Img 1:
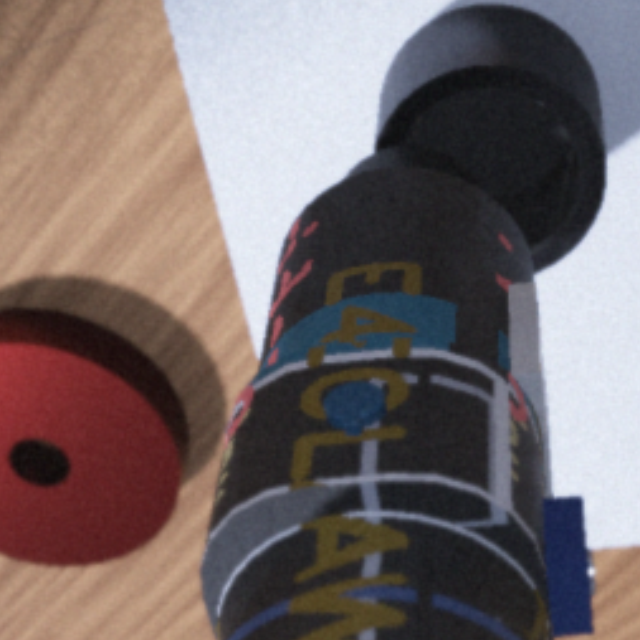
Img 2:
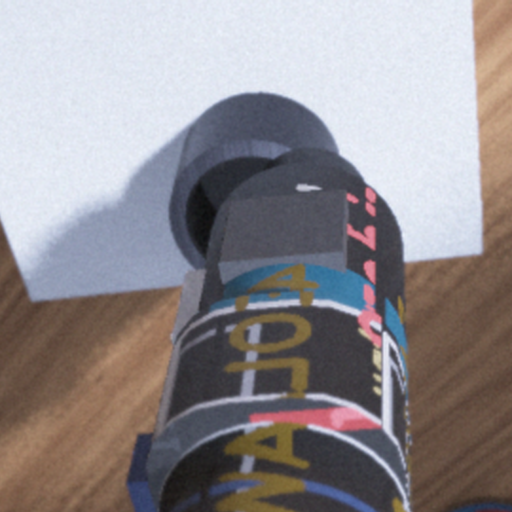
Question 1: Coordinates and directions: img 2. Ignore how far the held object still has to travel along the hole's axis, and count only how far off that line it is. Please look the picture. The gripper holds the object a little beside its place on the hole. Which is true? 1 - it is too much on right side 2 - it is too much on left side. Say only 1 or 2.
1
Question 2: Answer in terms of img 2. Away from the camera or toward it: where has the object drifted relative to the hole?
Toward it
